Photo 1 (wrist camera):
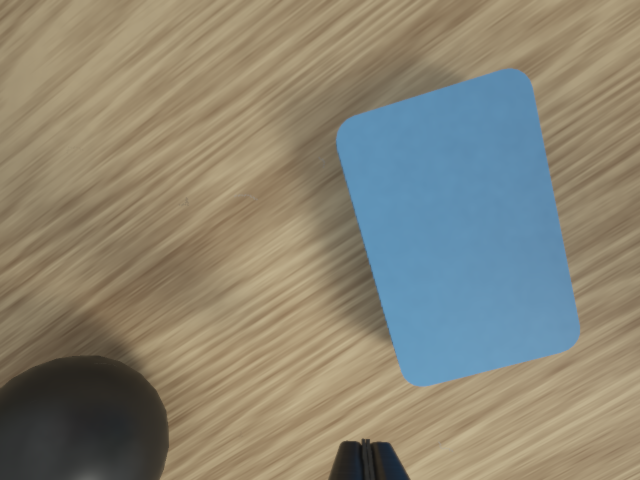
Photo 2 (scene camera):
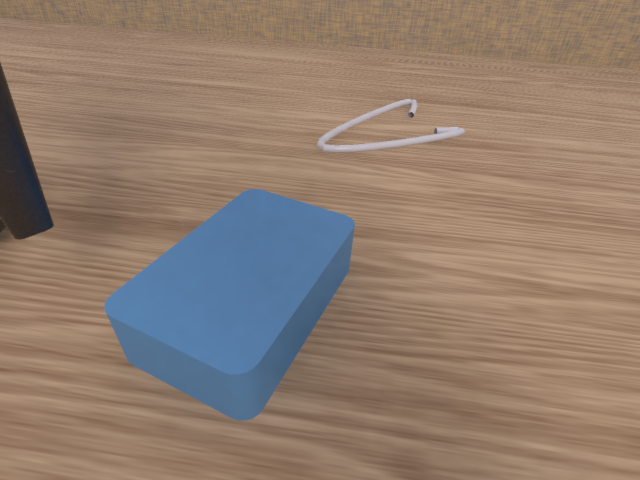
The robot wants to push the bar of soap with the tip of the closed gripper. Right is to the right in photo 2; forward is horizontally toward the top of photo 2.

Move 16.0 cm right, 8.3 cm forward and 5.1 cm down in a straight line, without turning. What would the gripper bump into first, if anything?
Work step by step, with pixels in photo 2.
Path of the gripper's tip: [30, 226] to [438, 222]
Height above the table: 5.4 cm to 0.4 cm
After 10.0 cm, a finger hits the bar of soap at [300, 227].
Answer: The bar of soap
